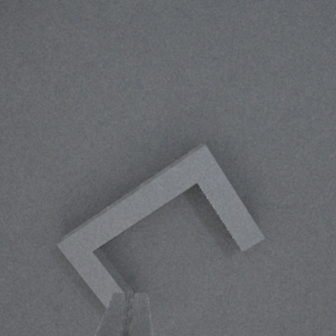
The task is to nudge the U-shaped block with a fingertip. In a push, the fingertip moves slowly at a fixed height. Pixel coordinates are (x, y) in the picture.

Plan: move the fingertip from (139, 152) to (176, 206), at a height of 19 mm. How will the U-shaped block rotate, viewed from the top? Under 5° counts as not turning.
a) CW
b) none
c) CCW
a

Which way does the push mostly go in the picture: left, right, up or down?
down
